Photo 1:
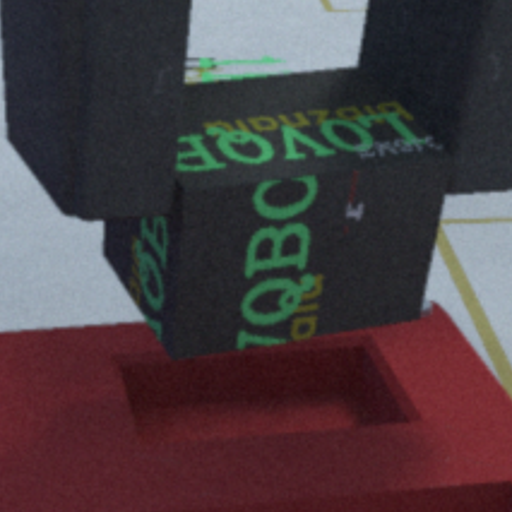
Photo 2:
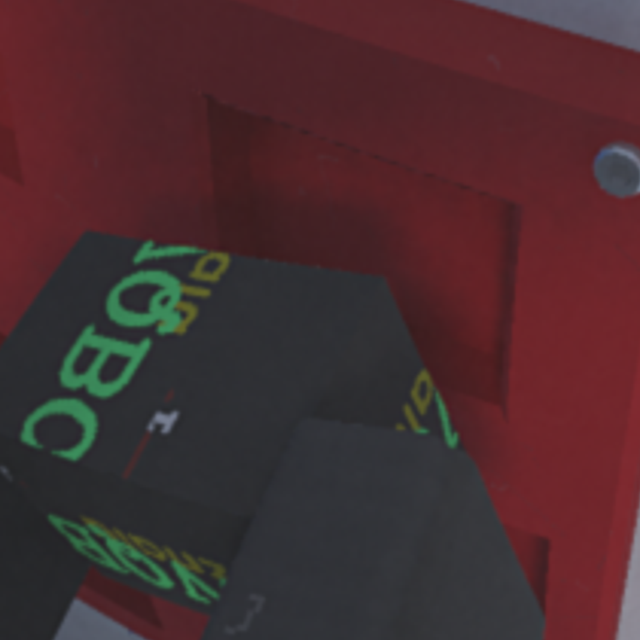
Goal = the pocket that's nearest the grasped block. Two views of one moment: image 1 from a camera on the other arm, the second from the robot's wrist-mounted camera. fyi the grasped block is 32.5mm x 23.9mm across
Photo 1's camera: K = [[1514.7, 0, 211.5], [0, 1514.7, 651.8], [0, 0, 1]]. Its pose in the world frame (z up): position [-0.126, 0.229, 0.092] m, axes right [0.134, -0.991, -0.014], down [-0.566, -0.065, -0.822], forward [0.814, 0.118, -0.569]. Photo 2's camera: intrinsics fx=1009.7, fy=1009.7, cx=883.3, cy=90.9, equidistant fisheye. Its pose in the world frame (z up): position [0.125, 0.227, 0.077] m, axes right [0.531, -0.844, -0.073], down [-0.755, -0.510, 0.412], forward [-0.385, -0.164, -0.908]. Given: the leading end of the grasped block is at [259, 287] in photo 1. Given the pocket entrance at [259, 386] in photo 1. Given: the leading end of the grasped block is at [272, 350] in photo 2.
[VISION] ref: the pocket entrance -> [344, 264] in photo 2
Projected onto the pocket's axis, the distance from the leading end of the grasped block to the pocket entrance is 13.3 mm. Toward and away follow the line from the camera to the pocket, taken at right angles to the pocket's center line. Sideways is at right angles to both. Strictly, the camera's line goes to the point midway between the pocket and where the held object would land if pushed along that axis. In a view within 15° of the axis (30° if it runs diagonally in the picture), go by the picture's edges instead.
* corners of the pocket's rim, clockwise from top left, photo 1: [118, 357], [364, 338], [412, 418], [140, 440]
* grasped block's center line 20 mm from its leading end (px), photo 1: [277, 134]
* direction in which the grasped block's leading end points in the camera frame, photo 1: [-0.08, 0.70, 0.70]
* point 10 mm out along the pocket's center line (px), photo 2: [291, 326]
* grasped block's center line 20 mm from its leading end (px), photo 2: [172, 541]
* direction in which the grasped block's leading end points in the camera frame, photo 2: [0.06, -0.59, 0.81]
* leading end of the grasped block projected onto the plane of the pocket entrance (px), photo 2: [343, 266]
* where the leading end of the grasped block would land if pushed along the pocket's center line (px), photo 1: [258, 387]

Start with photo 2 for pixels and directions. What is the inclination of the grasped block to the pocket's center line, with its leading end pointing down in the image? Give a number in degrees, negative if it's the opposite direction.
-9

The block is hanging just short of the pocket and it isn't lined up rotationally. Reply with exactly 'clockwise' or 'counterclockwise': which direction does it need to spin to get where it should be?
clockwise

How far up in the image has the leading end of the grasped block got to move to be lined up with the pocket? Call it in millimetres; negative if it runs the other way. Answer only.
0.0

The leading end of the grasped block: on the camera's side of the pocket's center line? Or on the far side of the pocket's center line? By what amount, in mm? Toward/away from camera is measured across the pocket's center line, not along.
far side, 0.3 mm

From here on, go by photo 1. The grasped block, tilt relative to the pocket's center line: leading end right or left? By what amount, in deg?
left, 6°

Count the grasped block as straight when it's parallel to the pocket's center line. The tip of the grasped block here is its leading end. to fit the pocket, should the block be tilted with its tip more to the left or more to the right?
right
